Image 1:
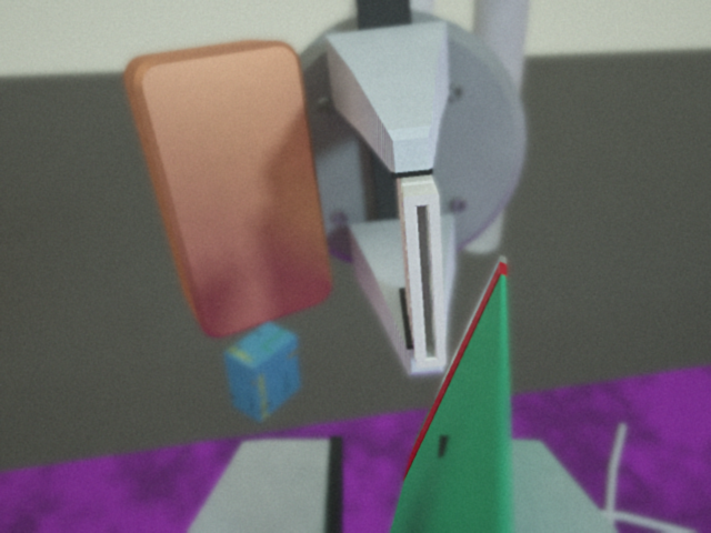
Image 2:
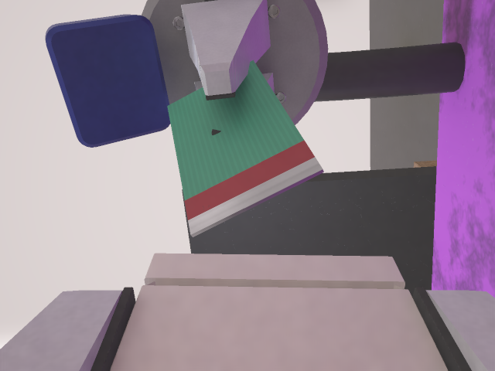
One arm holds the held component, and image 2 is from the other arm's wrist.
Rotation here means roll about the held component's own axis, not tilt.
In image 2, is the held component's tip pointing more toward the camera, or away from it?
Toward
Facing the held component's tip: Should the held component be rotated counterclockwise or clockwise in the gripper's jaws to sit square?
Clockwise
